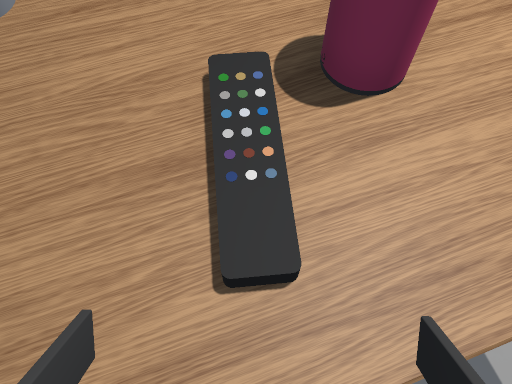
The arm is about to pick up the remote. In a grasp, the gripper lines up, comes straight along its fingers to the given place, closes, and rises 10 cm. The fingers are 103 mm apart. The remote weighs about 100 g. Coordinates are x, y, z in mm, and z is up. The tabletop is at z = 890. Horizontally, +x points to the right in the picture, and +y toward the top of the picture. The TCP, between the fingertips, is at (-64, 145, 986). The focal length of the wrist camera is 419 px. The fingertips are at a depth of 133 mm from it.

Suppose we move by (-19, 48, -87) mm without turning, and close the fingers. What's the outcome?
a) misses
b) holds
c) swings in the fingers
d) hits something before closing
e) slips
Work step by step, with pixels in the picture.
Open fingertips: (129, 270) and (314, 274)
Their height above the table: 10 mm
Way in: clear.
The fingers overlap it by 10 mm from their tips.
Width at the pads: 43 mm
Once gripped, the pads press on it head-on.
Weight: about 100 g
Center of mass: (248, 155)
The pads can hold that.
Answer: b

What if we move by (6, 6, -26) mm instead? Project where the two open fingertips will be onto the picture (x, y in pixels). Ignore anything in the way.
(136, 328) and (407, 333)

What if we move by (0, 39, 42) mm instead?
(69, 158) and (443, 164)

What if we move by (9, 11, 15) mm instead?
(114, 285) and (457, 291)
